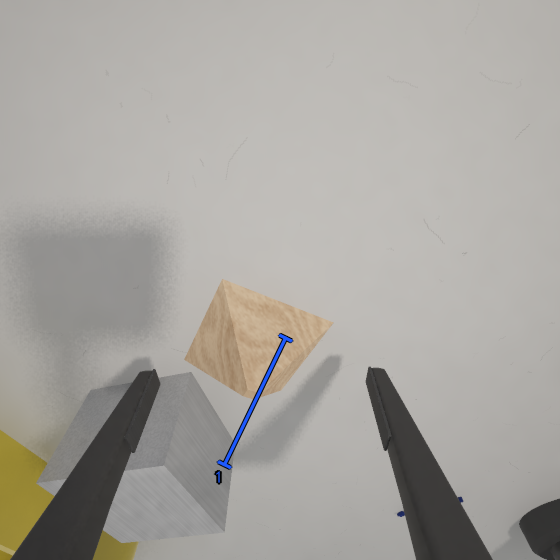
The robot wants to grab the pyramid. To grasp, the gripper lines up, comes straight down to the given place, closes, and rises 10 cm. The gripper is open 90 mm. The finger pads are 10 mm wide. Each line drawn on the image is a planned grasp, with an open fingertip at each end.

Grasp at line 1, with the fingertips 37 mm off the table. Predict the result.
The fingers miss it, and close on air.

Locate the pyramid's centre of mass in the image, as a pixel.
(254, 354)
